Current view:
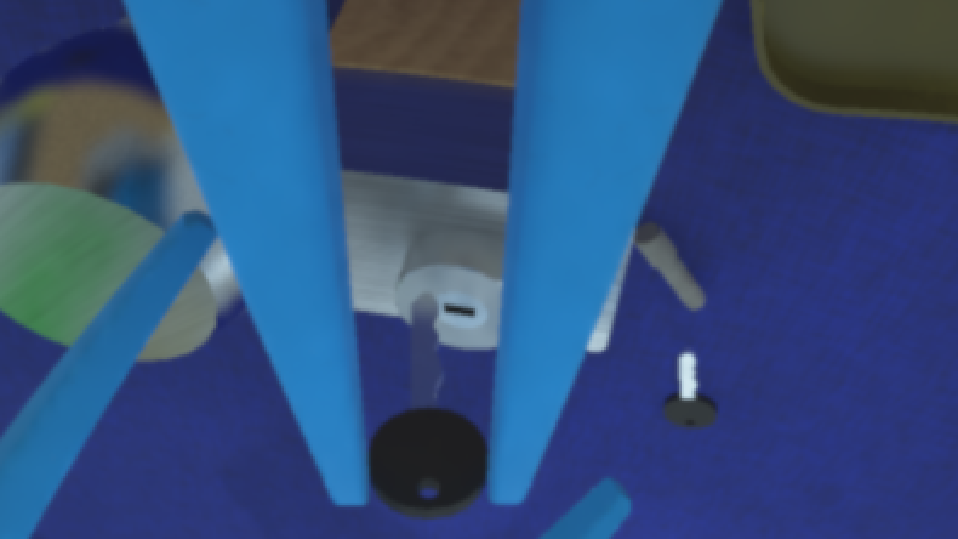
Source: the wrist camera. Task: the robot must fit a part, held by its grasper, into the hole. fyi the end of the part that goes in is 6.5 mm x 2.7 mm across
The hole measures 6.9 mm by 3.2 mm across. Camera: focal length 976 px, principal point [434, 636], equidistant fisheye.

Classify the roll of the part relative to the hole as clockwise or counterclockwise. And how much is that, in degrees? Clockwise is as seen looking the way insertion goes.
Hard to tell from this view: somewhere between 9° clockwise and 24° counterclockwise. I'd look again from closer, or from another side.
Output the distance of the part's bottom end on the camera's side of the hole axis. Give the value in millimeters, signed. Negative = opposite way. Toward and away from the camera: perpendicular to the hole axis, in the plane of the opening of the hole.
7
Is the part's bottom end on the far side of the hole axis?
no
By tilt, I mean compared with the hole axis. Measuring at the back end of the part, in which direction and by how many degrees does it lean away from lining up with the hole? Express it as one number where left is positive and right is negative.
-12°
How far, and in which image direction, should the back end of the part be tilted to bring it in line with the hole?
12° to the left
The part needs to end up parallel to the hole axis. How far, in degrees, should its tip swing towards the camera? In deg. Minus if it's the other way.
6
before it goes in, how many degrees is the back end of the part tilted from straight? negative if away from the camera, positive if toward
+6°
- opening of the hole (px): [459, 310]
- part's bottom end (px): [426, 297]
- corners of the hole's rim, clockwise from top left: [443, 303], [475, 308], [475, 317], [443, 311]
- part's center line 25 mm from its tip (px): [427, 392]
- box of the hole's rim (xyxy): [443, 303, 475, 317]
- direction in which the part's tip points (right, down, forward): [-0.01, -0.93, 0.38]
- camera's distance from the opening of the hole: 21.5 cm
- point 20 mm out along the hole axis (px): [440, 385]
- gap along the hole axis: 4 mm
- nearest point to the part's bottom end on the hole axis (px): [456, 324]
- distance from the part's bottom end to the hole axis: 10 mm
